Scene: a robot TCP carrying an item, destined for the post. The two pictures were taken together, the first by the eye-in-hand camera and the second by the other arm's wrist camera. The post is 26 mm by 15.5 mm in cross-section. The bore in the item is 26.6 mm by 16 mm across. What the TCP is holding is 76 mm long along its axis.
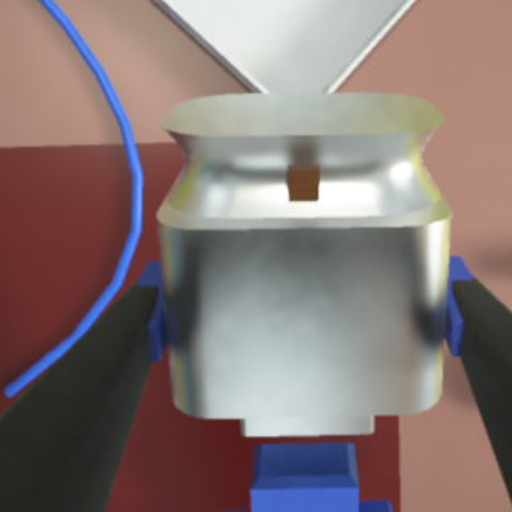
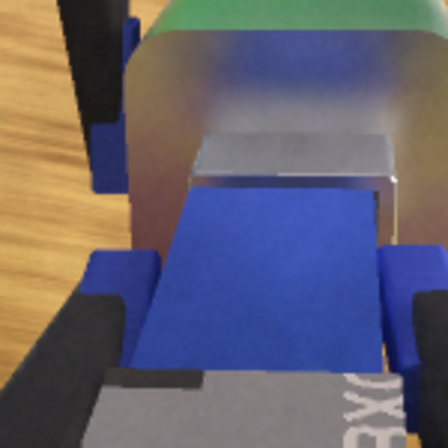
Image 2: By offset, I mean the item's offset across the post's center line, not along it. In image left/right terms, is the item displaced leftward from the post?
No
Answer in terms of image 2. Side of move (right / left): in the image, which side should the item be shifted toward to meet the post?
Left
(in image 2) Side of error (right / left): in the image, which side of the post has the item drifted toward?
Right
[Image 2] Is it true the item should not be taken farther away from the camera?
Yes
